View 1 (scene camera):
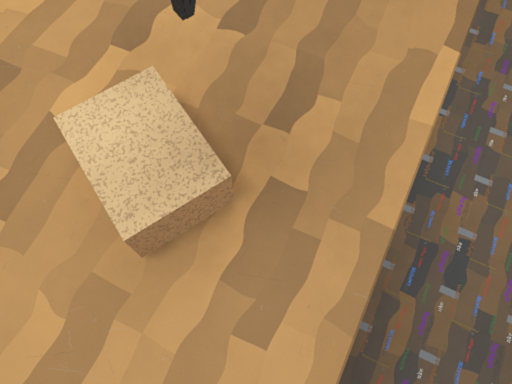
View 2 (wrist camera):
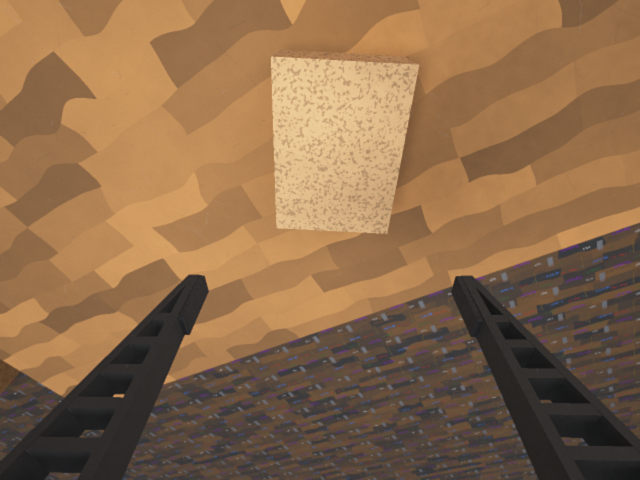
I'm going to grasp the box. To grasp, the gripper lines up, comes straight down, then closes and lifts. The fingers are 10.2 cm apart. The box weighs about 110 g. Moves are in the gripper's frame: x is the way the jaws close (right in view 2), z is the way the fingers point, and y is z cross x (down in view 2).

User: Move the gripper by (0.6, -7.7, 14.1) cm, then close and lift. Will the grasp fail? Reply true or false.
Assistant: true

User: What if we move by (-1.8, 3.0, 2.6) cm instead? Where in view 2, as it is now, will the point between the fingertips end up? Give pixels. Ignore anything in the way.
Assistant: (294, 294)

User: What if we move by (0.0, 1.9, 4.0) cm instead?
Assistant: (328, 261)
